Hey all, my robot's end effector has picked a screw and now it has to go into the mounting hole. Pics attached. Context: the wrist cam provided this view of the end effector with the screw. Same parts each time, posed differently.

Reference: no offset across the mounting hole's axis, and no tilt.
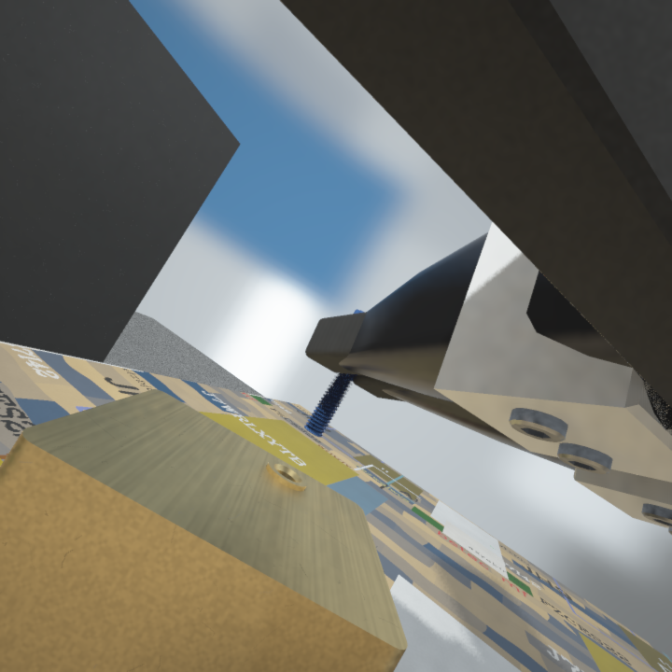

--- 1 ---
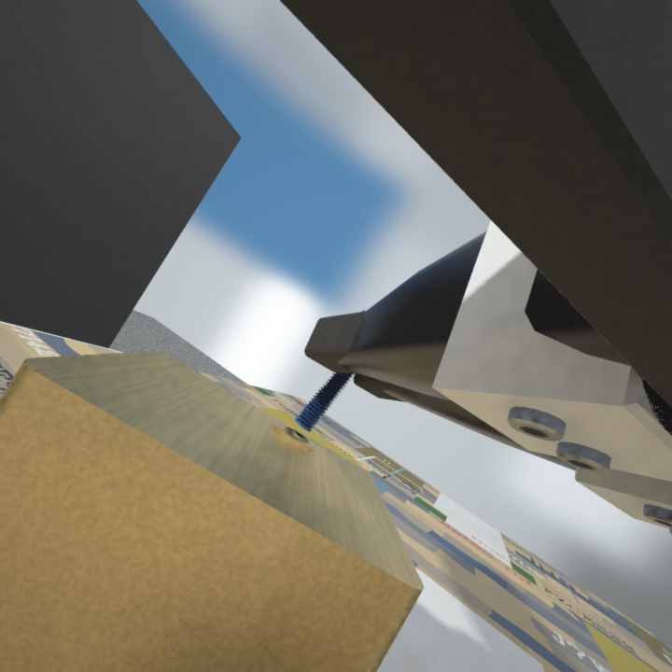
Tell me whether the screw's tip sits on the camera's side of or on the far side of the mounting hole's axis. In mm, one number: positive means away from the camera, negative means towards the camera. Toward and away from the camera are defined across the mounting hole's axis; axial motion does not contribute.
2
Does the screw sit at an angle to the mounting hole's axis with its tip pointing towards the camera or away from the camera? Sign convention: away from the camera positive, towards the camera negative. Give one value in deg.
-1
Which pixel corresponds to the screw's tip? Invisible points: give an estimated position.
[302, 425]
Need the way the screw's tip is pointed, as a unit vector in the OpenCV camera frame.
[-0.63, 0.77, -0.06]

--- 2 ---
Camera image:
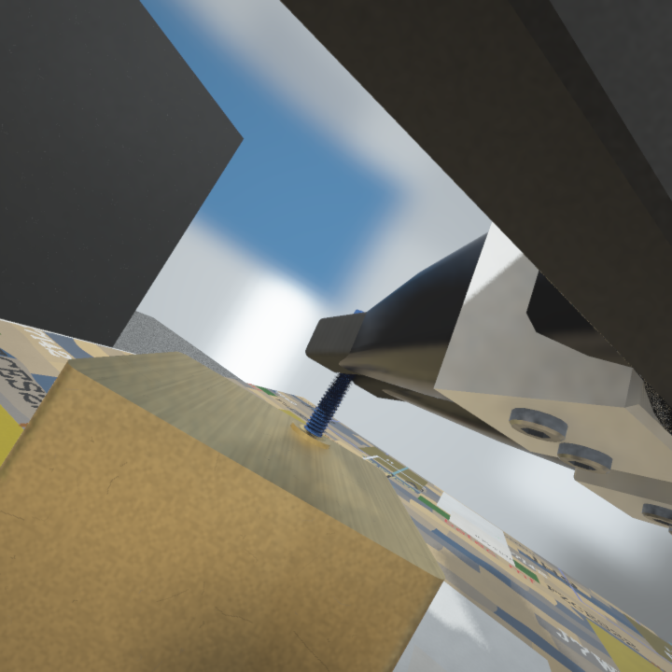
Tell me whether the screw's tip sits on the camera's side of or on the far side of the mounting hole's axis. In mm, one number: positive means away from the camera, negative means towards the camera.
0
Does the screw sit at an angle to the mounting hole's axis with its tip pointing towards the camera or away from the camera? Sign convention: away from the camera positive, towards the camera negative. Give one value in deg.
0
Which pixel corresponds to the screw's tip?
[312, 432]
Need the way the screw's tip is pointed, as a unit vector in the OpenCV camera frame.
[-0.51, 0.86, -0.05]

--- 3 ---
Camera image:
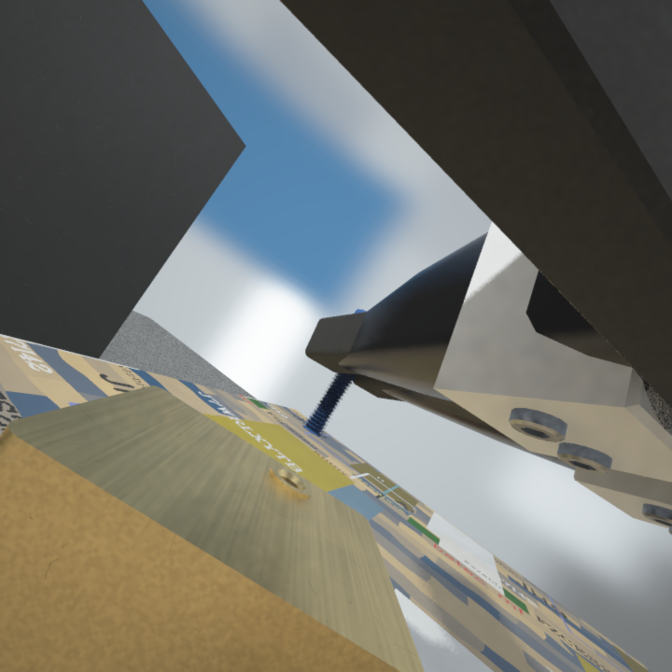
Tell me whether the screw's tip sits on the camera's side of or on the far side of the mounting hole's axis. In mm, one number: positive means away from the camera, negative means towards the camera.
3
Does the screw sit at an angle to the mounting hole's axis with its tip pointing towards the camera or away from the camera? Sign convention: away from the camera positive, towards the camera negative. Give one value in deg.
-4
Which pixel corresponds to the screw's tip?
[311, 431]
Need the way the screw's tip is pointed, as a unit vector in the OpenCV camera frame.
[-0.53, 0.84, -0.14]

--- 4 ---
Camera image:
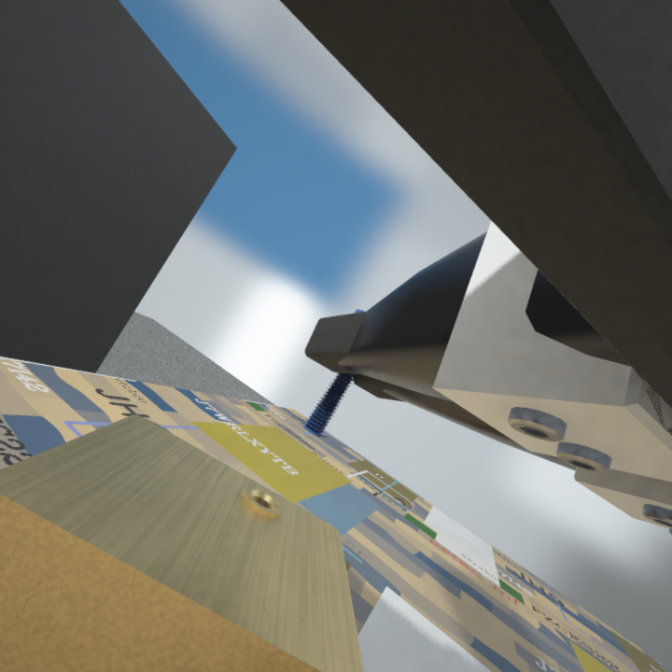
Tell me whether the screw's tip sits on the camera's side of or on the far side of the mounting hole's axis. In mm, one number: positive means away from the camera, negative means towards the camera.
-2
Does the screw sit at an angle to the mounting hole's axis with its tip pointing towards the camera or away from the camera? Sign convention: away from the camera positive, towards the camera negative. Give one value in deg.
-2
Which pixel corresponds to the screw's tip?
[311, 431]
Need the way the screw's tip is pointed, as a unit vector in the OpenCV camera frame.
[-0.52, 0.85, -0.09]

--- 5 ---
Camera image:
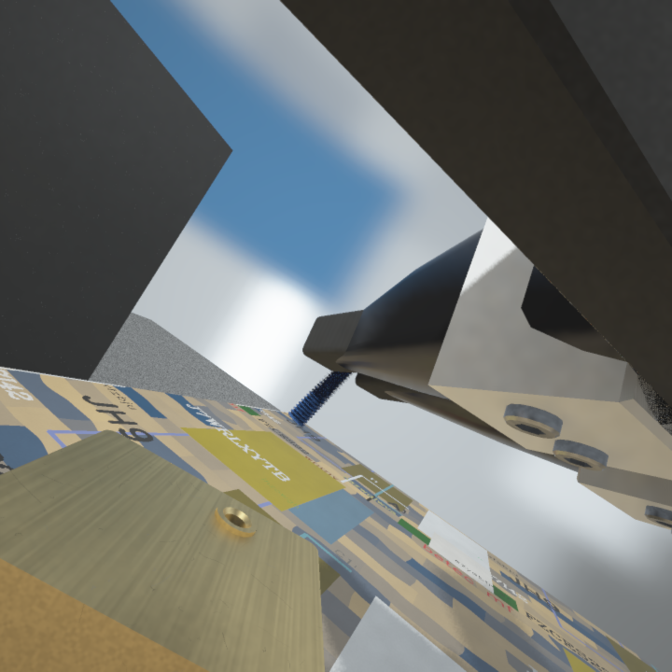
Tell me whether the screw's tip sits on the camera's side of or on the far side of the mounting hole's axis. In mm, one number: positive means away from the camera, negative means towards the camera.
0
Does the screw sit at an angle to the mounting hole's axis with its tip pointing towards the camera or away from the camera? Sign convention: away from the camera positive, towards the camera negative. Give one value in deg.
0
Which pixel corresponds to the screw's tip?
[295, 420]
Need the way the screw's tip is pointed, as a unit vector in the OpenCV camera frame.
[-0.70, 0.71, -0.05]

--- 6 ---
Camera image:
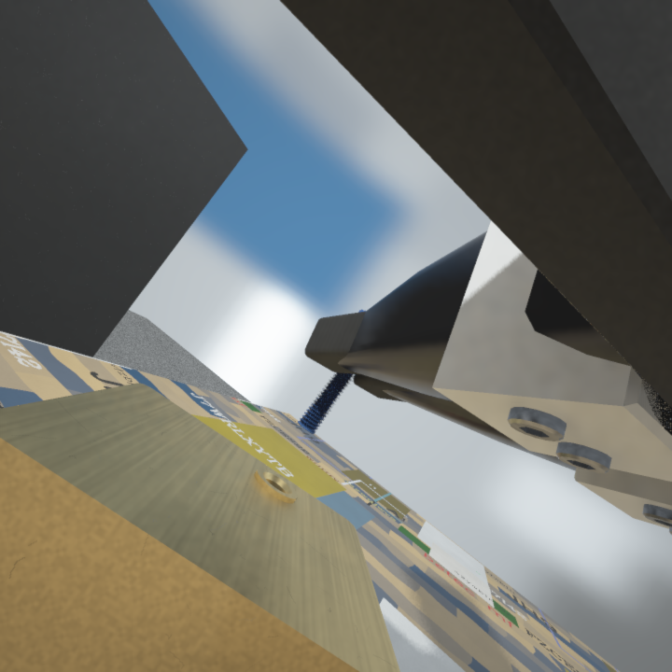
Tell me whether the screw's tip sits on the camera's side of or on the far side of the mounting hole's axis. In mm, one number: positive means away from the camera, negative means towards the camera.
6
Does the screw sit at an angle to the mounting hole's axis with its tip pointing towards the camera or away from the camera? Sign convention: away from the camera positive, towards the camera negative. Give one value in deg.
-1
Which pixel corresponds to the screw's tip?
[305, 428]
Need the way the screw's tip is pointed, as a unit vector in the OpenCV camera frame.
[-0.59, 0.80, -0.10]

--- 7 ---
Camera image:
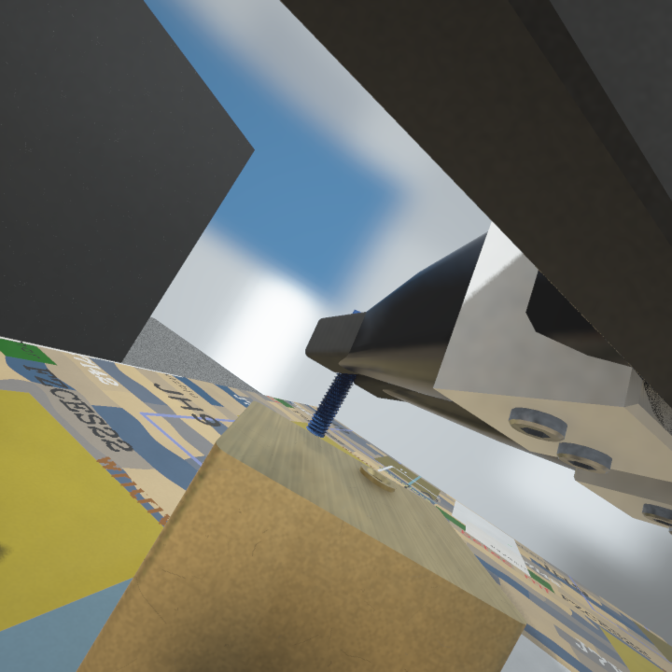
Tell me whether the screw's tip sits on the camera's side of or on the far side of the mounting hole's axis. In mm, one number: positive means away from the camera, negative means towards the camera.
-13
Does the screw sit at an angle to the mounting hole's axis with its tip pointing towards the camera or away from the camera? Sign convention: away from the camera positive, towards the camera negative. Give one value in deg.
4
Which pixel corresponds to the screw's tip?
[314, 432]
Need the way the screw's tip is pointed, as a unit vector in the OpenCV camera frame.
[-0.49, 0.87, 0.01]
